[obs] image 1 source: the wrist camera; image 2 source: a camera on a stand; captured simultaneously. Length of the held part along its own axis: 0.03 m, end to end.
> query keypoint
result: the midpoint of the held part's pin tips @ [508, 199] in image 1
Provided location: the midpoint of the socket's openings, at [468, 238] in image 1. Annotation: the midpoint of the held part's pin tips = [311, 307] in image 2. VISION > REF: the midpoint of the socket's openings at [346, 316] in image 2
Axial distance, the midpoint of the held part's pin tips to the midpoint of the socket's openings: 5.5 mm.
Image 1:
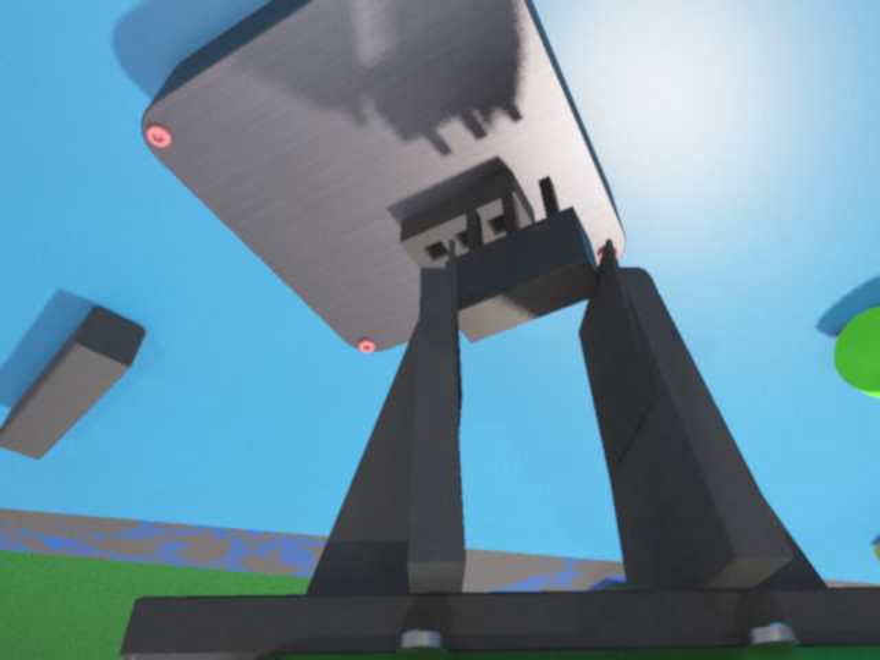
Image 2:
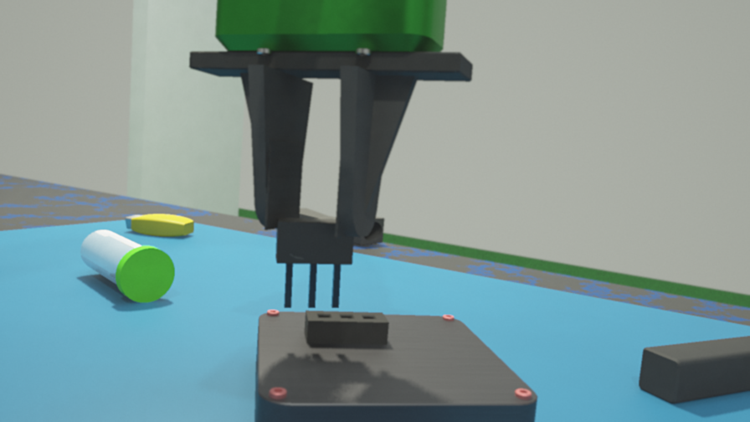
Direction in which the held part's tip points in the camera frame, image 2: [-0.06, 0.99, 0.11]
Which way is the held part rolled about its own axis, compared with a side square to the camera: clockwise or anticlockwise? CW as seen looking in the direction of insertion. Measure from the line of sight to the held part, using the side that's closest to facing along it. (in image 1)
Anticlockwise
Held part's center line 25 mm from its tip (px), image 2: [314, 234]
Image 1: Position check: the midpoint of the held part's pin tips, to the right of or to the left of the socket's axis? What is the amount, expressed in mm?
Right, 9.2 mm
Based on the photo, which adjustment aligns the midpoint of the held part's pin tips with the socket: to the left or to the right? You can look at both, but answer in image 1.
Left
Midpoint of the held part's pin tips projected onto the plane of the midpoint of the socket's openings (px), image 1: [506, 183]
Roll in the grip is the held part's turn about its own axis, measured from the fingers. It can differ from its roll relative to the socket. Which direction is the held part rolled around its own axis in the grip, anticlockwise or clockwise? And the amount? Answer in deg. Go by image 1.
Anticlockwise, 30°
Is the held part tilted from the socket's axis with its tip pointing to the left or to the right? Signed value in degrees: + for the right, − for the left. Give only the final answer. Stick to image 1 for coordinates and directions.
-1
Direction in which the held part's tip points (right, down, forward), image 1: [-0.01, -0.73, 0.68]
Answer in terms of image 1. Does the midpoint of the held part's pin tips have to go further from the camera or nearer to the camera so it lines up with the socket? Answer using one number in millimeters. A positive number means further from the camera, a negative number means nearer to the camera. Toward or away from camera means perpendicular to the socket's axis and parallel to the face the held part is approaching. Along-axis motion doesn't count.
13.5
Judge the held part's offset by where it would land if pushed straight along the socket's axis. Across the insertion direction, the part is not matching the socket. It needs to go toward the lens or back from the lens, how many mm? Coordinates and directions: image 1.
Back from the lens, 13.5 mm.
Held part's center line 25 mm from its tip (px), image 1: [522, 285]
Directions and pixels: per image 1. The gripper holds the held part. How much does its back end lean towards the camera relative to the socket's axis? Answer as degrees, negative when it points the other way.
0
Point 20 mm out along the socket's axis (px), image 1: [470, 301]
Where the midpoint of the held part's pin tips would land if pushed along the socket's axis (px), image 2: [310, 322]
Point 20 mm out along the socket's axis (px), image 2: [350, 261]
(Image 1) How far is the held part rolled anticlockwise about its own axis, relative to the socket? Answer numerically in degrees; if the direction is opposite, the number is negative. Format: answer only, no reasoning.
1
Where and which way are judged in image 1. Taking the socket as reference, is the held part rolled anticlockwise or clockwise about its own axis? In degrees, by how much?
Anticlockwise, 1°
